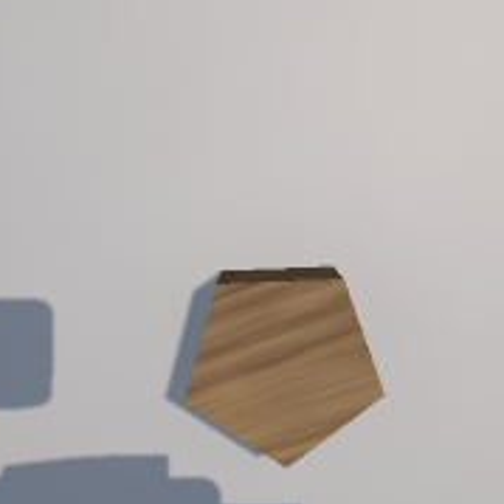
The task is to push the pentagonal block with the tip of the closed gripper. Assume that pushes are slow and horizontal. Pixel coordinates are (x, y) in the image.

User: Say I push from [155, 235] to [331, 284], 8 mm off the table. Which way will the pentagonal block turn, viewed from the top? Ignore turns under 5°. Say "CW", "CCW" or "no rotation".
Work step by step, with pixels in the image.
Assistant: In the image, it goes mostly right.
The center of mass is at [281, 354]. Projected to the push's height, it's at [280, 348].
The push's line passes above the center of mass.
Pushing right, above the center of mass, turns it clockwise.
Answer: CW
